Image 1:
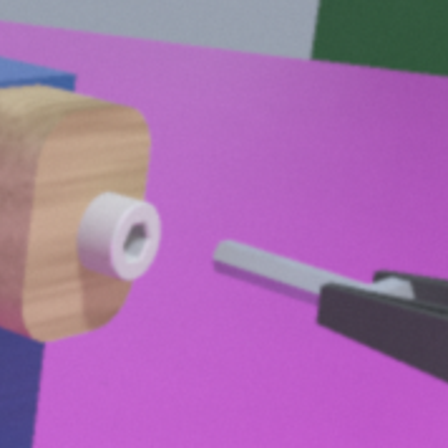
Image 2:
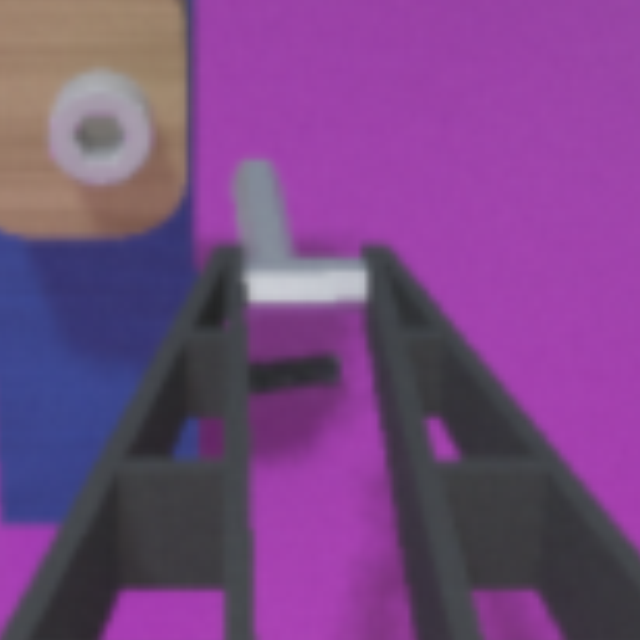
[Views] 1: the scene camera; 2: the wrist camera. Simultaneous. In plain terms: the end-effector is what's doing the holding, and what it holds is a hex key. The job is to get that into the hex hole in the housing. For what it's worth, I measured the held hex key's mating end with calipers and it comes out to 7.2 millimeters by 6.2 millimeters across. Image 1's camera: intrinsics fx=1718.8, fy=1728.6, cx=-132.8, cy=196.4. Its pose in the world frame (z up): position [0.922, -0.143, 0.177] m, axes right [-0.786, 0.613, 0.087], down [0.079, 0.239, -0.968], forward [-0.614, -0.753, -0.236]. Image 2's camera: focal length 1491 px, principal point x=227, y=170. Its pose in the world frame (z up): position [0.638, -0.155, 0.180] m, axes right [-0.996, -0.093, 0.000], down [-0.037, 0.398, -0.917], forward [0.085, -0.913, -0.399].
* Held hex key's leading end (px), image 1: x=220, y=255
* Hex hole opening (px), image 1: x=137, y=242
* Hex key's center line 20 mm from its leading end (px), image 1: x=307, y=284
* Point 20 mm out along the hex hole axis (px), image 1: x=223, y=268
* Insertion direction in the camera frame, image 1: [-0.70, -0.23, 0.68]
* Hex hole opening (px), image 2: x=99, y=138
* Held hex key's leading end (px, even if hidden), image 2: x=255, y=176
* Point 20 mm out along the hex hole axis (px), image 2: x=91, y=193
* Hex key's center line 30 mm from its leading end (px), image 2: x=271, y=274
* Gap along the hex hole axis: 4 mm
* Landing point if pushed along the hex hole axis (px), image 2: x=254, y=165
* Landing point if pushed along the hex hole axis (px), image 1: x=203, y=249
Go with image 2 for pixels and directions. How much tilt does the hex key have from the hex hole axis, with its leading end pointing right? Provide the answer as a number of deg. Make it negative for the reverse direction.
-2
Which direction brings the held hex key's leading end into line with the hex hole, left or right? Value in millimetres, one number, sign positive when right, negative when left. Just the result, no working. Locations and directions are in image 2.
-24
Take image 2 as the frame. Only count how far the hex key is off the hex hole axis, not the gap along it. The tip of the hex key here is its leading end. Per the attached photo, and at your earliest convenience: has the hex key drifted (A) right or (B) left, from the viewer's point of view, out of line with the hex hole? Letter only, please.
A
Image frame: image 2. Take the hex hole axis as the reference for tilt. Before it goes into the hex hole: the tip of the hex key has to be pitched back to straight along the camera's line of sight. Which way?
Away from the lens
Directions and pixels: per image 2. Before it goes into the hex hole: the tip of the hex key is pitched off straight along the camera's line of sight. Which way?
Toward the lens
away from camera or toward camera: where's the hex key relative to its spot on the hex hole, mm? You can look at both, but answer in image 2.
away from camera, 4 mm
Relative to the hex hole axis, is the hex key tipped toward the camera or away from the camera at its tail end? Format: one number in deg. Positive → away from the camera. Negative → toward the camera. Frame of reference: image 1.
2
